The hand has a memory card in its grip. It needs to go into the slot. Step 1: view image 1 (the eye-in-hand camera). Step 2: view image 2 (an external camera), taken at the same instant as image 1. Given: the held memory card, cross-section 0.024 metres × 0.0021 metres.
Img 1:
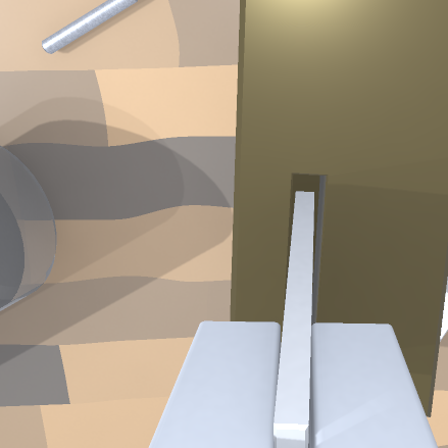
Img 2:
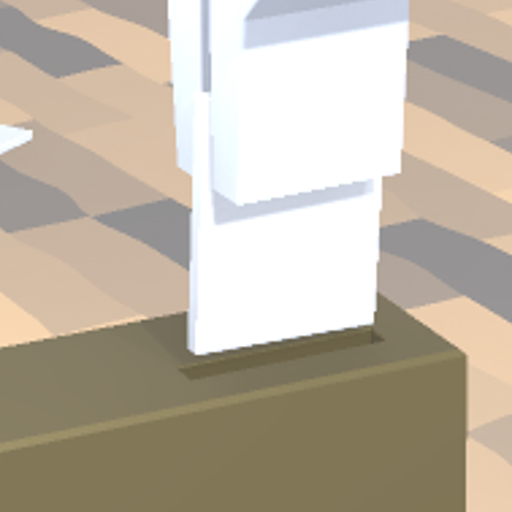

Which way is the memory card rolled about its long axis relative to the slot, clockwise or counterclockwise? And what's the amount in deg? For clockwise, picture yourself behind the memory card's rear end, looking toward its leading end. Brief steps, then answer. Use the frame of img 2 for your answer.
Across its leading end, its midline runs from x=191, y=353 to x=369, y=320
Matched to the slot, that would run from x=190, y=351 to x=371, y=322
So it's rolled about 2° counterclockwise
So: counterclockwise, 2°
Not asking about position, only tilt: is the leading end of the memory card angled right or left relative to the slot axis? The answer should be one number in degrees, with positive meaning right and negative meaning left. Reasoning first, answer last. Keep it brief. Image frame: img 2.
Leading end at x=281, y=336
10 mm back along its center line: x=284, y=259
If it were straight, that would be at x=280, y=258
The difference has a component of 4.1 px right
At about 8.55 px/mm, that's 4.1 / 8.55 = 0.5 mm
Its rear end leans asin(0.5 / 10) = 3° that way, so its leading end points left
So: -3
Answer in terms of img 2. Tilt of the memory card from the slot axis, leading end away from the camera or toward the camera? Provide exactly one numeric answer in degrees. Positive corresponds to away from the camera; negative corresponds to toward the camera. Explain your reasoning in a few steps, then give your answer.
If it were straight, the memory card would be seen about 67° from end-on
It's seen about 66° from end-on
Its rear end leans 67 - 66 = 1° toward the camera, so its leading end points away from the camera
So: 1
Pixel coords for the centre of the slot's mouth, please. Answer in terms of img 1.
x=303, y=275
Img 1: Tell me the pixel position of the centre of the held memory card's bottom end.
x=303, y=284
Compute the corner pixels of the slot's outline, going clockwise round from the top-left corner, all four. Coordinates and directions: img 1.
x=293, y=174, x=326, y=176, x=313, y=367, x=282, y=366
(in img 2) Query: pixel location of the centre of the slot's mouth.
x=282, y=353
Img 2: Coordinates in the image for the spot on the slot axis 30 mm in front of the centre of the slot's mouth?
x=279, y=115
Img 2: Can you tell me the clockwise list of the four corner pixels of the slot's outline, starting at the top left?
x=177, y=367, x=370, y=328, x=386, y=339, x=191, y=379
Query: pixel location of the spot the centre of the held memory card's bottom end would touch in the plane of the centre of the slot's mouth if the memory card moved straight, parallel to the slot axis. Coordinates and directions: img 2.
x=281, y=353
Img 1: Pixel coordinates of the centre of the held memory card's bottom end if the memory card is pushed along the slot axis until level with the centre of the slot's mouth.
x=303, y=274
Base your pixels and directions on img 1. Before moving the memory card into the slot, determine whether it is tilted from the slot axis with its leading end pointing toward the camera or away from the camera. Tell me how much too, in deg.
toward, 2°
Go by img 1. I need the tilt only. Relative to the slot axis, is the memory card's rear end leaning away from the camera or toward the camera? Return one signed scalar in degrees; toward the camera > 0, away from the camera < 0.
-2
